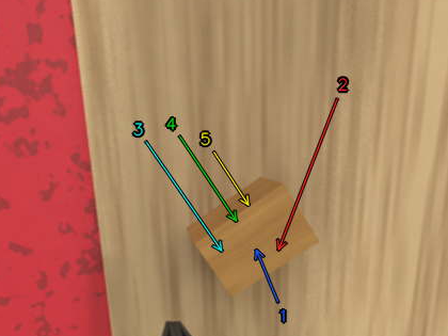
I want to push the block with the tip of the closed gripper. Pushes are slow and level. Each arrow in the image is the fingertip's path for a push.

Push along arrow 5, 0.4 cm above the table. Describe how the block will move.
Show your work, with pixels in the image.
The push goes from [213, 151] to [248, 204].
In the image, it goes mostly down.
The center of mass is at [247, 234]. Projected to the push's height, it's at [241, 229].
The push's line passes right of the center of mass.
Pushing down, right of the center of mass, turns it clockwise.
Answer: It slides, and turns clockwise by about 30° (seen from above).
